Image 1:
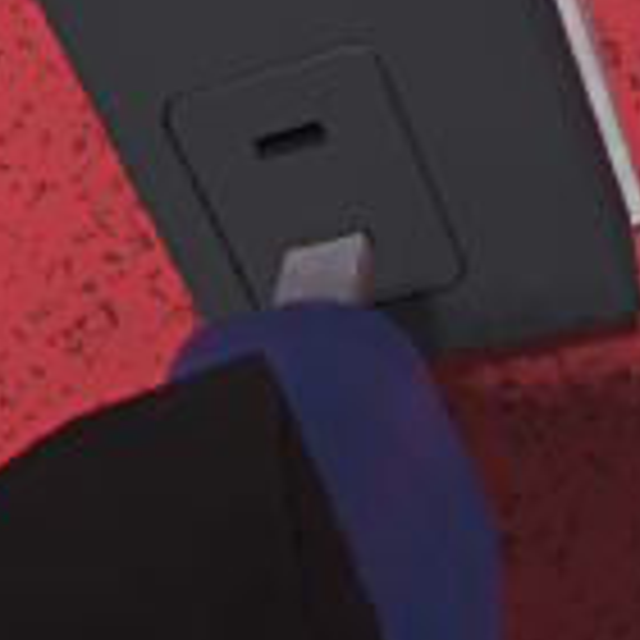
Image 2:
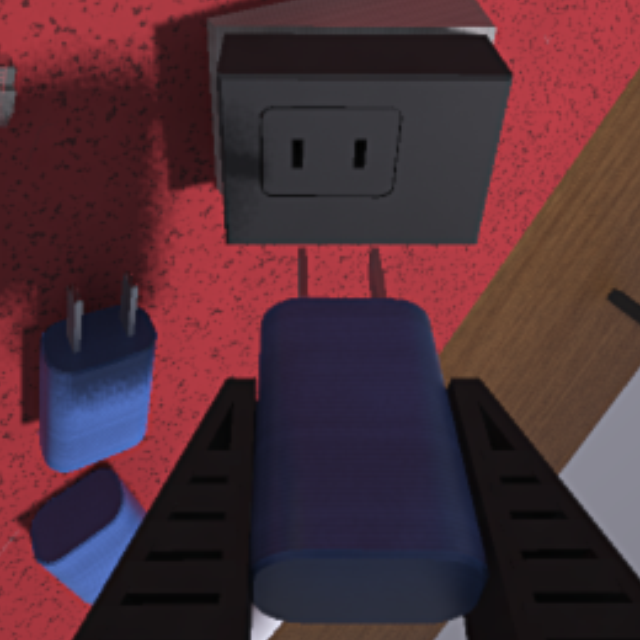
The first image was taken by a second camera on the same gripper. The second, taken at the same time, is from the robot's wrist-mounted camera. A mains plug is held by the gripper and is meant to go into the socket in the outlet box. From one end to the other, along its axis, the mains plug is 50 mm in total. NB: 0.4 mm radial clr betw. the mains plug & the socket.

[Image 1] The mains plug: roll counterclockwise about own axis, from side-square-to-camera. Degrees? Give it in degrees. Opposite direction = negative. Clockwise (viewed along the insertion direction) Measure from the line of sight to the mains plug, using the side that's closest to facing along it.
28

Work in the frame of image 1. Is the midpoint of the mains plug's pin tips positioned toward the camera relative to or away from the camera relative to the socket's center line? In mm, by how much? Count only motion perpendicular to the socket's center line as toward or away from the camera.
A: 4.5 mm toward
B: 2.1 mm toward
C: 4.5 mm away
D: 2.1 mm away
A

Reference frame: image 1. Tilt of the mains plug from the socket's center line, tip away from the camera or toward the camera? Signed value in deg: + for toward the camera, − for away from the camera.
0

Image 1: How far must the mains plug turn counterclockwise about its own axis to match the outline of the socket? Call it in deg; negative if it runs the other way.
0
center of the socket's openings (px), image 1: (314, 195)
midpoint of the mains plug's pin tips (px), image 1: (358, 311)
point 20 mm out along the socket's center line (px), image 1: (278, 323)
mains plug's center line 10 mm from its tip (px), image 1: (344, 399)
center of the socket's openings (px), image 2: (328, 153)
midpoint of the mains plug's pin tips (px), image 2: (337, 258)
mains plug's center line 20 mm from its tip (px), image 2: (346, 356)
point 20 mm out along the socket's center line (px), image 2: (336, 220)
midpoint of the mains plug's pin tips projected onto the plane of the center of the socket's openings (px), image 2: (329, 183)
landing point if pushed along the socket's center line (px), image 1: (385, 172)
